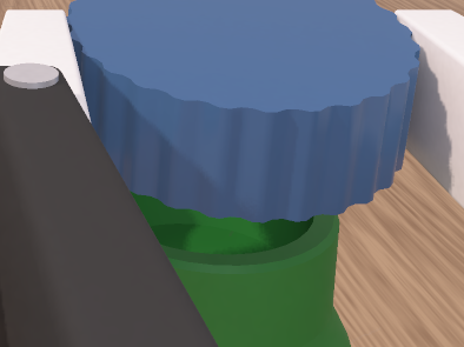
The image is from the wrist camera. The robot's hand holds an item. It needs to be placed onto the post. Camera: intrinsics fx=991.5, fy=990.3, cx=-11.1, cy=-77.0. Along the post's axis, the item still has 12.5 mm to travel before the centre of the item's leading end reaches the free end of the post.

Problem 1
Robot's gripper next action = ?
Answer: Swing the item's rear end 7° away from the camera, pivoting on its bottom. Shift the item 2.3 mm left and 5.5 mm away from the camera. Then slide it straight on.
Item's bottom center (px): (227, 120)
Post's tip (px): (203, 197)
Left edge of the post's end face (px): (80, 183)
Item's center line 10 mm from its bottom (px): (235, 40)
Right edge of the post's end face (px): (333, 212)
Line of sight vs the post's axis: 63°
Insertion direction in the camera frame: [0.00, 0.98, 0.21]
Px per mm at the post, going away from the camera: 3.9
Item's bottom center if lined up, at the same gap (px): (208, 100)
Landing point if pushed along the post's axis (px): (222, 222)
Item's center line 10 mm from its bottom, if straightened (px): (232, 35)
